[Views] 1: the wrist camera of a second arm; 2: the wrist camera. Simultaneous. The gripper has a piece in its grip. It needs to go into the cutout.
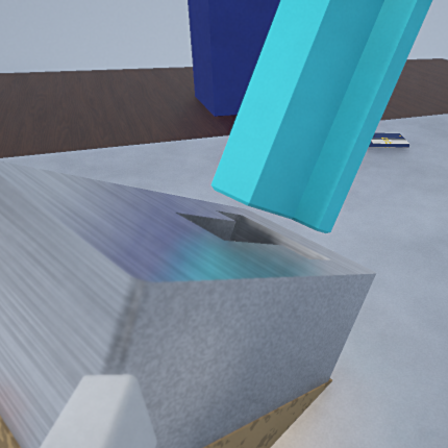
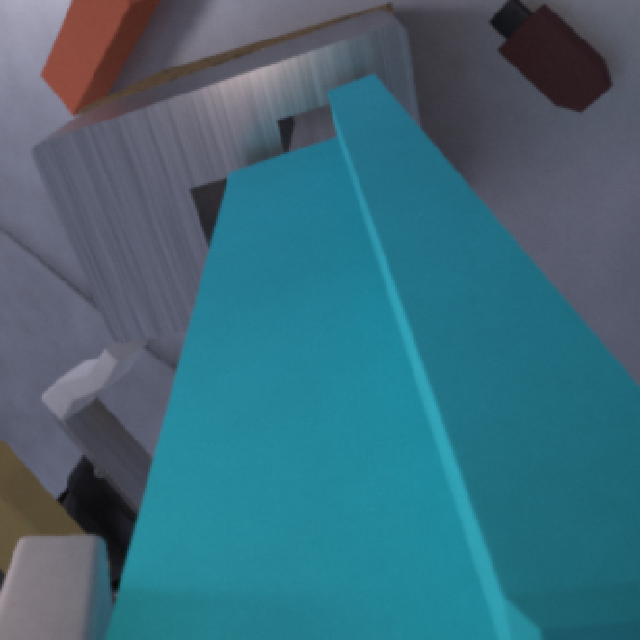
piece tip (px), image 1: (262, 207)
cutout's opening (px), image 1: (246, 231)
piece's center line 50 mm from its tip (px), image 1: (317, 71)
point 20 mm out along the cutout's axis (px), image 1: (267, 173)
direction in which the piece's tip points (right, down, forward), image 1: [-0.38, 0.91, 0.16]
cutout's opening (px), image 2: (274, 204)
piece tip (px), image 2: (312, 178)
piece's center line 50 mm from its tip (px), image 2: (322, 250)
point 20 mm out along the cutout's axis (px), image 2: (268, 231)
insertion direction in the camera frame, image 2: [0.20, -0.53, 0.83]
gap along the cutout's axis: 7.5 mm
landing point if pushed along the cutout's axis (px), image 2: (313, 170)
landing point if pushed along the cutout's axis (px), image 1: (255, 227)

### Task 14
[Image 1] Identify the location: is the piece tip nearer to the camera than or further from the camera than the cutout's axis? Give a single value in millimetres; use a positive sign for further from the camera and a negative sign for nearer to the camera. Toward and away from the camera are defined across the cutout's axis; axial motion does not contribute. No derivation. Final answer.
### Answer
14.0

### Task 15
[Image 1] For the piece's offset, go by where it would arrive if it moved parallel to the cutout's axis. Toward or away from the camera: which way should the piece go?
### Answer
Toward the camera

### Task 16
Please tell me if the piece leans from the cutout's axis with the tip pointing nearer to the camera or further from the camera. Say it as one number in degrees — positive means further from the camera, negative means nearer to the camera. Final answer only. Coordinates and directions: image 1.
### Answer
-3

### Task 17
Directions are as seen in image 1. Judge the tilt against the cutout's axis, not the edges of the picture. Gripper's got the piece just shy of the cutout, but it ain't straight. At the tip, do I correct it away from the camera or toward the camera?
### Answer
Away

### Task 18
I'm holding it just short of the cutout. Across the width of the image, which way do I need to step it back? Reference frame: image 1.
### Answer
To the left.

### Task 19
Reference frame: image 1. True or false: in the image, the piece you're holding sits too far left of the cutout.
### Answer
False

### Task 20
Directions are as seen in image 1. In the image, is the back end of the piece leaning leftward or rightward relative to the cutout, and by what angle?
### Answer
Rightward, 2°

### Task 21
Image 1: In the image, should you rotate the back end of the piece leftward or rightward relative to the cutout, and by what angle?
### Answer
Leftward, 2°
